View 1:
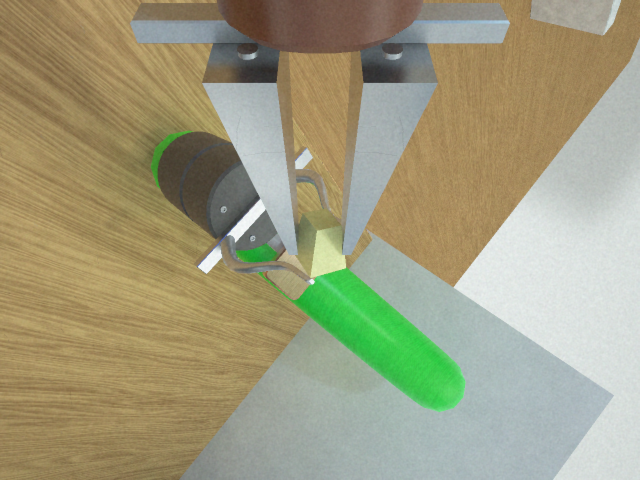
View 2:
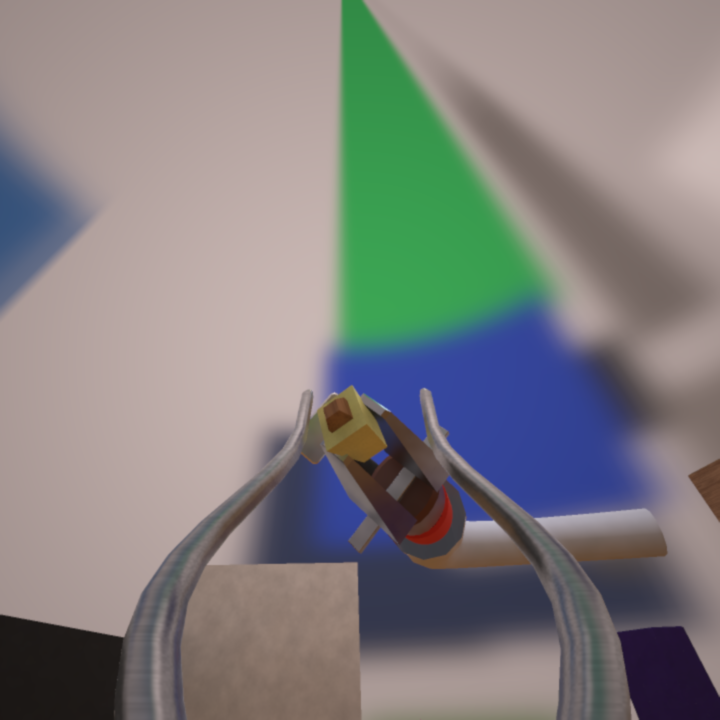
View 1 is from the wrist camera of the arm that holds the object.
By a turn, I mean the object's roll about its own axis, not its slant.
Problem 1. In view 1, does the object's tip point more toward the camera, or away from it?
Away
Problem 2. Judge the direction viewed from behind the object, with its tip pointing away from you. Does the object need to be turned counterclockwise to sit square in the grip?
No
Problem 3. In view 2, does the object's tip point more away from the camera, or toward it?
Toward
